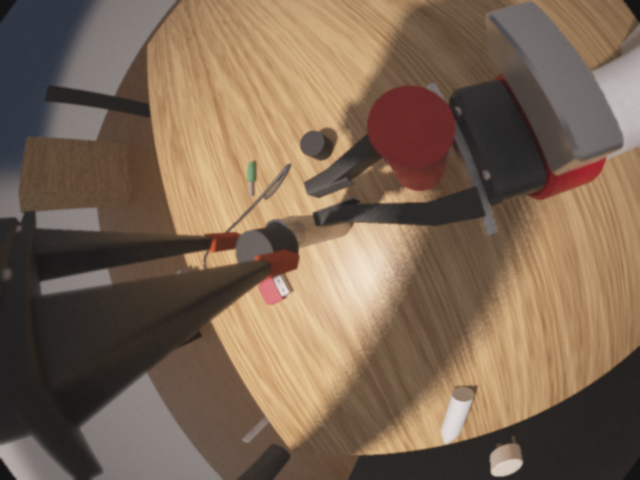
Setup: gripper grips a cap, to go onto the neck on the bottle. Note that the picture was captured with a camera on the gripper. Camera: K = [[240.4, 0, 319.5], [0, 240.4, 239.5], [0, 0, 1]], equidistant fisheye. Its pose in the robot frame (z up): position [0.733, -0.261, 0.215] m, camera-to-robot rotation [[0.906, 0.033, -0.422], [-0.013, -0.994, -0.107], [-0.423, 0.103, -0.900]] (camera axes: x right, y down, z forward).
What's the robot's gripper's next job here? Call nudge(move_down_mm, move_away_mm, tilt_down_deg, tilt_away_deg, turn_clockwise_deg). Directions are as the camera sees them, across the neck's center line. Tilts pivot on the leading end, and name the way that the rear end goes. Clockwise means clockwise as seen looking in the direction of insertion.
nudge(-7.2, 2.4, -3, -1, 0)

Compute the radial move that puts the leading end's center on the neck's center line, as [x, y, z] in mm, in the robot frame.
[-3.7, 6.6, 0.0]

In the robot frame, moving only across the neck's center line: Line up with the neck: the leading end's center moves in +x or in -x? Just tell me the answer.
-x

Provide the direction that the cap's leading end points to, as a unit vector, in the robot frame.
[0.01, 0.05, -1.00]

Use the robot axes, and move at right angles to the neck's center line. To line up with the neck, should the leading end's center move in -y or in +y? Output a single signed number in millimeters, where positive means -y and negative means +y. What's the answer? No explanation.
-7

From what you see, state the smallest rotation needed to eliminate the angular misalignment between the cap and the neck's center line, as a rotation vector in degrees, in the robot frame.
[-3, 0, 0]

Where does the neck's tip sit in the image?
[275, 235]

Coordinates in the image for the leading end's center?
[280, 247]

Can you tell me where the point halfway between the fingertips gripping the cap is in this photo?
[263, 249]

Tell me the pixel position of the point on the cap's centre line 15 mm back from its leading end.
[263, 252]

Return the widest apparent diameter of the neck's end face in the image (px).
33

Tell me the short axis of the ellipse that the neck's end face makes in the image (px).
26

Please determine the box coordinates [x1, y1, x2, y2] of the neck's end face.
[262, 218, 289, 251]

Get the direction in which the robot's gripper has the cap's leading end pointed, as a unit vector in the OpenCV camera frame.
[0.43, -0.15, 0.89]

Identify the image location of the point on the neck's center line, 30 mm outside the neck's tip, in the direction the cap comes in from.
[238, 240]

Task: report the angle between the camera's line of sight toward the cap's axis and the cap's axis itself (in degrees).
36

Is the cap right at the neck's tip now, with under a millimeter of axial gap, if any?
yes

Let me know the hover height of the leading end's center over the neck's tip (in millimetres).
1

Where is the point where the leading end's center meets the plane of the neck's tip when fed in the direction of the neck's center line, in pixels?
[281, 247]

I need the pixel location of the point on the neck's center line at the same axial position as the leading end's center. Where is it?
[274, 235]
